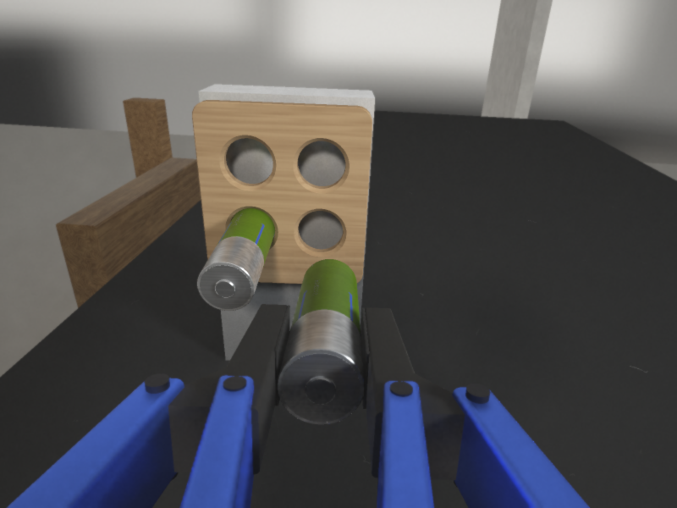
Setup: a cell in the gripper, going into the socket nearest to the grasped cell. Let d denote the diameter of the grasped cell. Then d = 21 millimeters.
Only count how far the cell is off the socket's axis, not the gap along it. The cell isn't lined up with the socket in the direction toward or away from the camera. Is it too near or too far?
Too far

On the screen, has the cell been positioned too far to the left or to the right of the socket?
It has been positioned too far to the right.

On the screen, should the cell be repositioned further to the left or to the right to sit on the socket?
It should be repositioned further to the left.

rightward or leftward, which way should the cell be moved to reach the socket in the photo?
leftward

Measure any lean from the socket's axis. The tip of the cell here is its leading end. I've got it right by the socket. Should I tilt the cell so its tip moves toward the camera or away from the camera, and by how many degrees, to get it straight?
Tip toward the camera, 10°

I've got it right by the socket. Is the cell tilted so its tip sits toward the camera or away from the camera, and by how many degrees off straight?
Tip away from the camera, 10°
